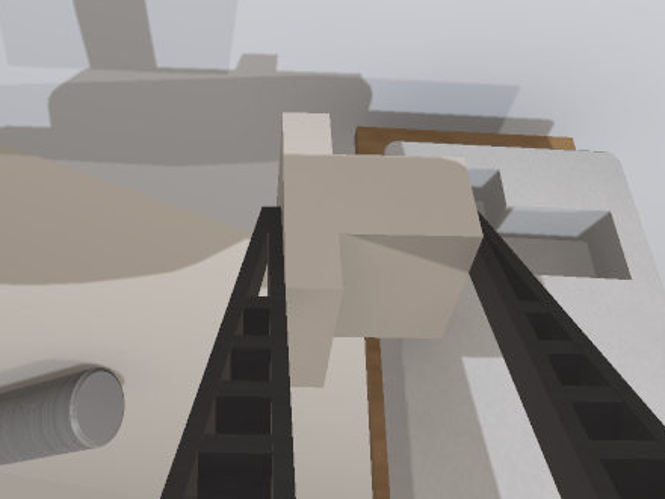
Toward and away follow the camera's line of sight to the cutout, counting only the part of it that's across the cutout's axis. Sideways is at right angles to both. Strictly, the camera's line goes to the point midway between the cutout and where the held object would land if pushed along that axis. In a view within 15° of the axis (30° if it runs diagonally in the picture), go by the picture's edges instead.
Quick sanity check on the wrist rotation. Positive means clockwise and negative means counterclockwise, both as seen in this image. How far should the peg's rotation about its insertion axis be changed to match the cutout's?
2°
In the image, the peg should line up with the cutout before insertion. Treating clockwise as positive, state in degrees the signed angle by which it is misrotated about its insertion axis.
-2°
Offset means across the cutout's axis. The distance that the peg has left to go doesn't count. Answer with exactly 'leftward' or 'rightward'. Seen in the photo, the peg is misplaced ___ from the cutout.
leftward
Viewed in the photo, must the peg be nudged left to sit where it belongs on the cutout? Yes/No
No
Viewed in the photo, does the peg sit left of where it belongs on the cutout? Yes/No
Yes
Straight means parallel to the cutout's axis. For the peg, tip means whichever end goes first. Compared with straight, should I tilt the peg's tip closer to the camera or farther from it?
Farther from the camera.
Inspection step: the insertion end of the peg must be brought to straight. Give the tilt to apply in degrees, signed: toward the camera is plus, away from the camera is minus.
-5°
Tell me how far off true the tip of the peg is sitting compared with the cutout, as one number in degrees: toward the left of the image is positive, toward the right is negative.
-3°
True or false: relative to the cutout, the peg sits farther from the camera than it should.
False
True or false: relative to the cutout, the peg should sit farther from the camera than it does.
True
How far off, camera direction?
33.5 mm too close to the camera.
